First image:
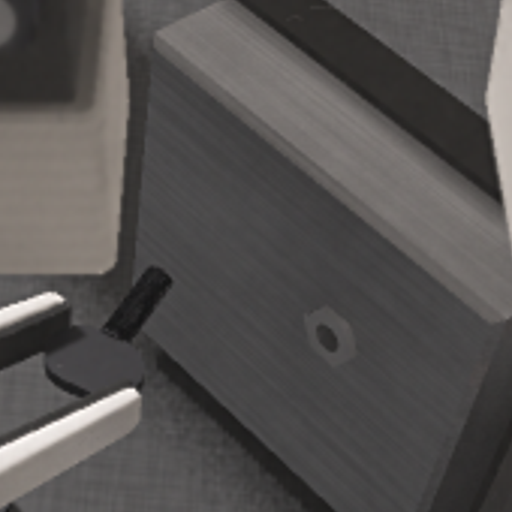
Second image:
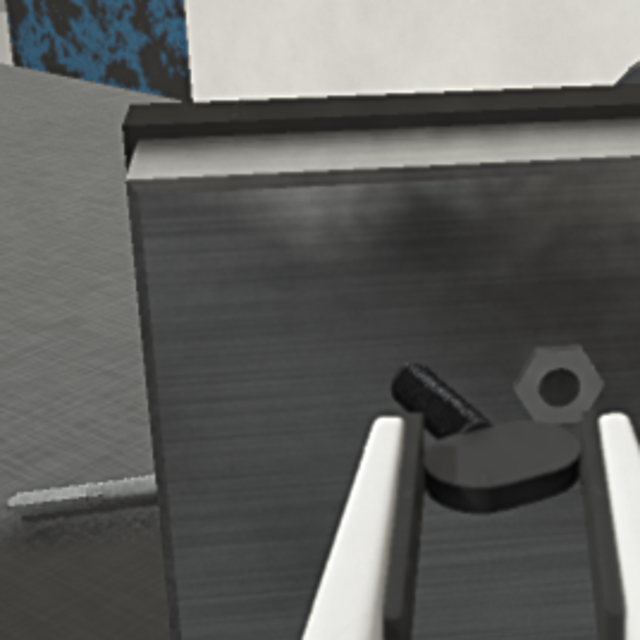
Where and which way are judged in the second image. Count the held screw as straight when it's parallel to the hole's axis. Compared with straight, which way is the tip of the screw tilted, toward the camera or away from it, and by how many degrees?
Toward the camera, 6.4°
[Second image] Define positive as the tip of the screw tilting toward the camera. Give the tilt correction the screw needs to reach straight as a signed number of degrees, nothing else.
-6.4
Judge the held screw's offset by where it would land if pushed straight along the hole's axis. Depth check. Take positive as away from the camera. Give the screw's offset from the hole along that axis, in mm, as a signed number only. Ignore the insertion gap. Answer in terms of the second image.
-19.3
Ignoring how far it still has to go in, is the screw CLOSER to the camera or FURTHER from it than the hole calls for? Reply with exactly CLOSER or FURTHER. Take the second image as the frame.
CLOSER
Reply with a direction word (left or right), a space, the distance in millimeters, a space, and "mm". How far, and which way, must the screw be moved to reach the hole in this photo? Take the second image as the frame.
right 19.3 mm
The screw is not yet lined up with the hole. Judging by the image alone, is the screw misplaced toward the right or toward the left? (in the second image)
Toward the left
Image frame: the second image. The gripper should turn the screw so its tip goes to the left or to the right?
So the tip goes to the right.
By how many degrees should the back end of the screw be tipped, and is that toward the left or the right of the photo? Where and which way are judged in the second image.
19.7°, toward the left.
